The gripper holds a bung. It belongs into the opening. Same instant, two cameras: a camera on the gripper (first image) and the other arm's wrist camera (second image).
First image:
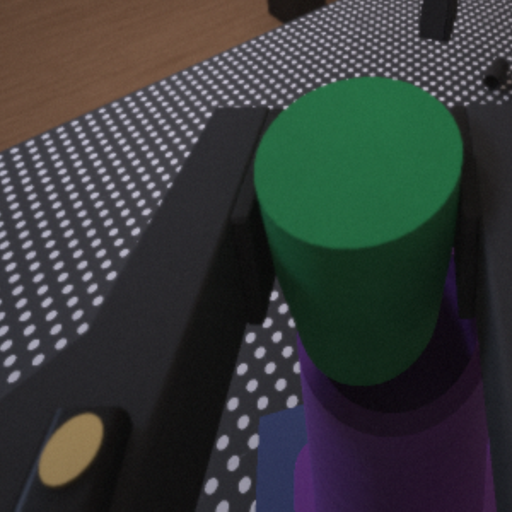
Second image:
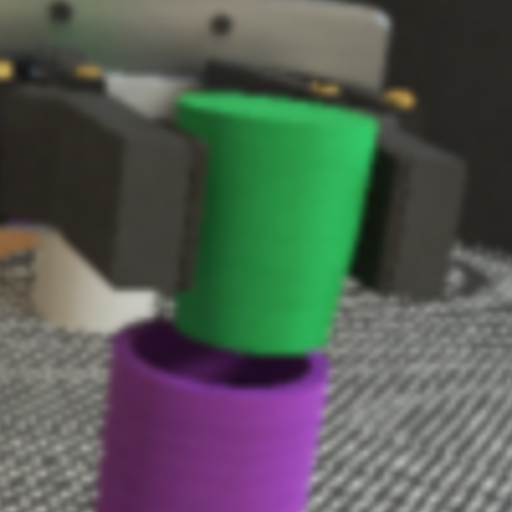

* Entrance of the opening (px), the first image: (396,309)
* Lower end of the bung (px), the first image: (369,298)
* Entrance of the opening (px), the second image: (221,352)
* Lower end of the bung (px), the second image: (251,328)
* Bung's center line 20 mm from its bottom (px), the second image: (266,200)
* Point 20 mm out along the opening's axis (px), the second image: (238,225)
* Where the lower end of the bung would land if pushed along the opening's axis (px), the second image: (247,350)
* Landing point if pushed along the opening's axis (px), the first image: (369,313)

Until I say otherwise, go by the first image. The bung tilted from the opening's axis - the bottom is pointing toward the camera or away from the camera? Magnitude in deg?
Away, 3°

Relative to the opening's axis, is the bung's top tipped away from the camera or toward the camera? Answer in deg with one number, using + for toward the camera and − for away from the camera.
3

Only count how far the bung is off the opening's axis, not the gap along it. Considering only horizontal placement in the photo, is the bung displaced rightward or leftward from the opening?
It's displaced leftward.

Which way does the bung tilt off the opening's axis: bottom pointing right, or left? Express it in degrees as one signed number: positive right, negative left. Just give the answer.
0
